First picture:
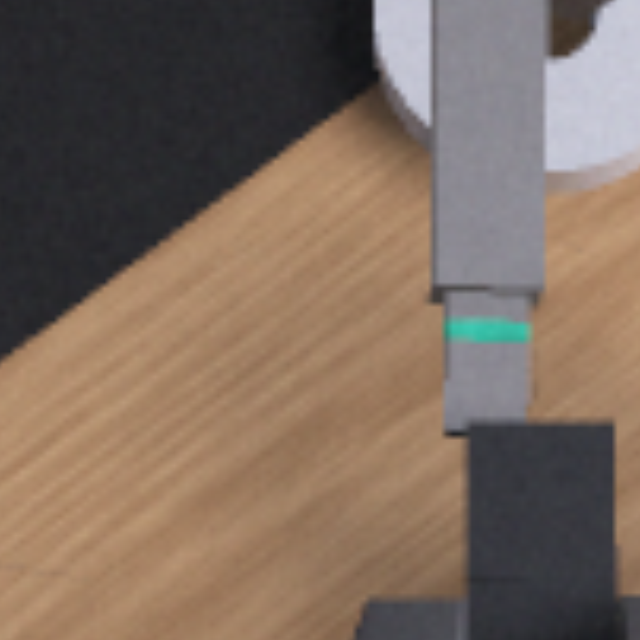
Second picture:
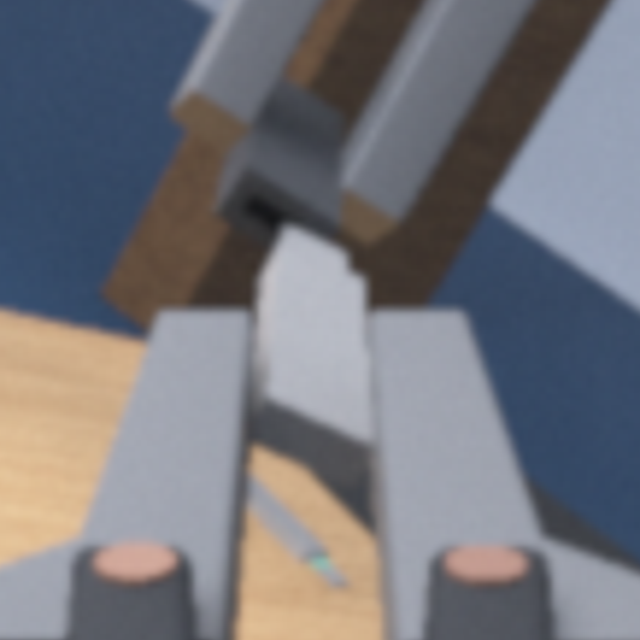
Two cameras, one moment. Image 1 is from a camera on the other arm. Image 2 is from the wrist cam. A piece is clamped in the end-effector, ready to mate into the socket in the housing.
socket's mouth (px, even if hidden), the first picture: (540, 436)
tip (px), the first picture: (485, 435)
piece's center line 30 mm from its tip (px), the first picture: (488, 78)
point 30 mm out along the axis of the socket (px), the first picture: (537, 89)
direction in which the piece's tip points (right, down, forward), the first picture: [-0.01, 0.98, -0.18]
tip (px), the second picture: (313, 244)
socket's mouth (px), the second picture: (277, 220)
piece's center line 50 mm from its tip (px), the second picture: (310, 420)
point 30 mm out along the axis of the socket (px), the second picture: (264, 327)
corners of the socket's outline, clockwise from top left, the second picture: (252, 192), (314, 231), (302, 249), (240, 210)
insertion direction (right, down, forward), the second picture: [0.03, -0.44, 0.90]
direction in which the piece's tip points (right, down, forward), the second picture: [0.02, -0.40, 0.92]
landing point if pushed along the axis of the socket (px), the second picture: (313, 243)
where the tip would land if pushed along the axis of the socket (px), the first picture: (485, 437)

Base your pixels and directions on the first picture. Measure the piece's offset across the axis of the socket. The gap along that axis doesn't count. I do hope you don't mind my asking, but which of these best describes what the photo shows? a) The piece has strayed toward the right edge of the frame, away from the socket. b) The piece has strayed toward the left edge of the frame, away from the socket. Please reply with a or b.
b

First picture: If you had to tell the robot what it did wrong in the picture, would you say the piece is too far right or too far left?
I'd say it's too far left.

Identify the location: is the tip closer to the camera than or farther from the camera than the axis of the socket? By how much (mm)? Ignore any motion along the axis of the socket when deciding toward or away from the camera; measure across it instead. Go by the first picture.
0 mm

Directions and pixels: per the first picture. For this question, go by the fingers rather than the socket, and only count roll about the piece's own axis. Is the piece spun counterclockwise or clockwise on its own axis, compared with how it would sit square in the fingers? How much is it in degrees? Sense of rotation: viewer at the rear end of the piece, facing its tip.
clockwise, 26 degrees

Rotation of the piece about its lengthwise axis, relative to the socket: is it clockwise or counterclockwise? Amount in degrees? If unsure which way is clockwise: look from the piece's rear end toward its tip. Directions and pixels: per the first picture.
counterclockwise, 7 degrees

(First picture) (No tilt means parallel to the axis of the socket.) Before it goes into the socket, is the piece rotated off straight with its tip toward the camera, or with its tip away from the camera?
It's rotated with its tip away from the camera.

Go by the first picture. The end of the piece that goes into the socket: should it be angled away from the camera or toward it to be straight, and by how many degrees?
Toward the camera, 3°

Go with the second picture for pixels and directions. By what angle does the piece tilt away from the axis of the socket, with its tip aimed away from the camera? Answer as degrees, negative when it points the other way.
3

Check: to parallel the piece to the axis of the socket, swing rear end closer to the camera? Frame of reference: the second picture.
no
